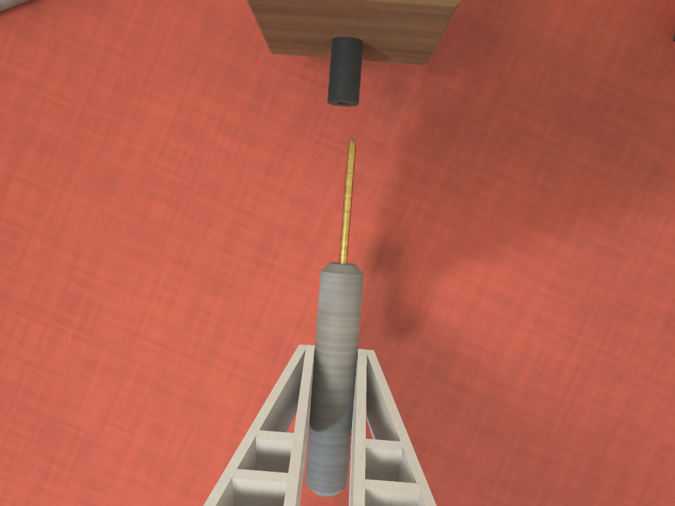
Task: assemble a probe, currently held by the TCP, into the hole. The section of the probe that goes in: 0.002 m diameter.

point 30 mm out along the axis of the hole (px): [333, 236]
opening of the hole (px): [343, 103]
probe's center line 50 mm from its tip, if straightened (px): [336, 348]
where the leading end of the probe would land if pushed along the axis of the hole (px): [354, 107]
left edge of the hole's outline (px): [337, 103]
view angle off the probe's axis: 82°
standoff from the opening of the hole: 6.4 mm
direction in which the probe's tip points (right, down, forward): [0.08, -1.00, -0.06]
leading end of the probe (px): [352, 135]

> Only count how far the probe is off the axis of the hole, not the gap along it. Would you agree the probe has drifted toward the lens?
No

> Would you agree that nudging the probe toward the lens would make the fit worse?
No
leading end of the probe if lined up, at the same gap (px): [340, 132]
